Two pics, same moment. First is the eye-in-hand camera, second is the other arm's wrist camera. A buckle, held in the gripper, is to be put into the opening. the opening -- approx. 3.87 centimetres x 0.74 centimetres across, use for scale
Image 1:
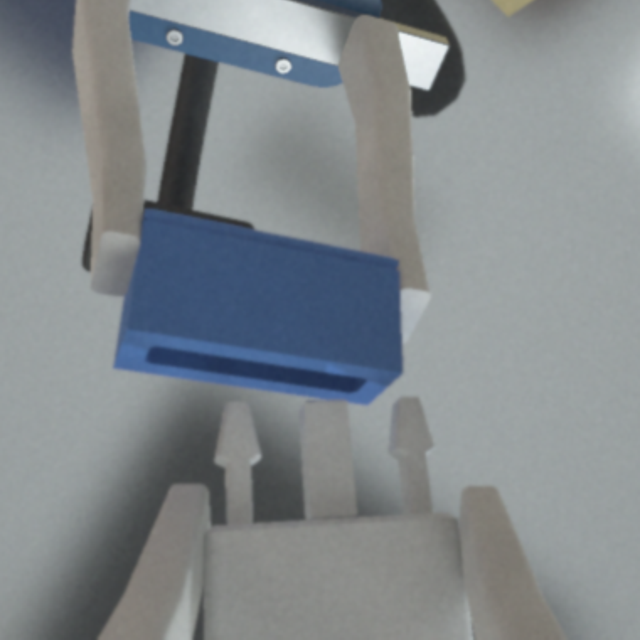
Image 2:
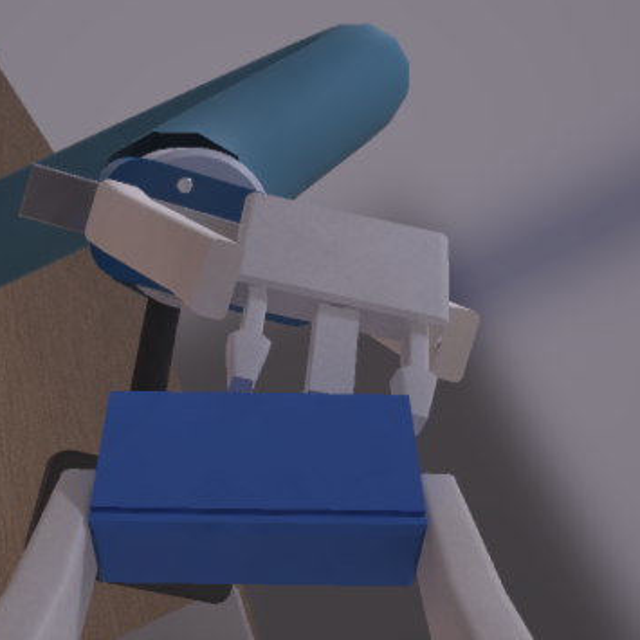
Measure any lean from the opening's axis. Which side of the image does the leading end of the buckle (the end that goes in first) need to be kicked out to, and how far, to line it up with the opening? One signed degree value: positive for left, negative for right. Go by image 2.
-7°
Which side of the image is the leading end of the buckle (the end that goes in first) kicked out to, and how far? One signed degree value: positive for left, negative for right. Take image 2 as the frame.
7°
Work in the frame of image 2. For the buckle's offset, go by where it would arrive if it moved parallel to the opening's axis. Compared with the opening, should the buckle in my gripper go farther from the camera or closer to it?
It should go closer to the camera.
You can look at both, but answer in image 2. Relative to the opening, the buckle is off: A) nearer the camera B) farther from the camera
B
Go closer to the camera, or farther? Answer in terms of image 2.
Closer.
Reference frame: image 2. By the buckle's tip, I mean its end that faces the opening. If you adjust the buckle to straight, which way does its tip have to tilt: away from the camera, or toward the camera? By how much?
Toward the camera, 5 degrees
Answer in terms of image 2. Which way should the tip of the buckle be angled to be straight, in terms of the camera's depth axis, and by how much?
Toward the camera, 5°
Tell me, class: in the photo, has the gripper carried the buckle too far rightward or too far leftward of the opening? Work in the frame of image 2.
It has carried it too far rightward.
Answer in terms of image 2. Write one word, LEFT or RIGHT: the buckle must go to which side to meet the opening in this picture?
LEFT
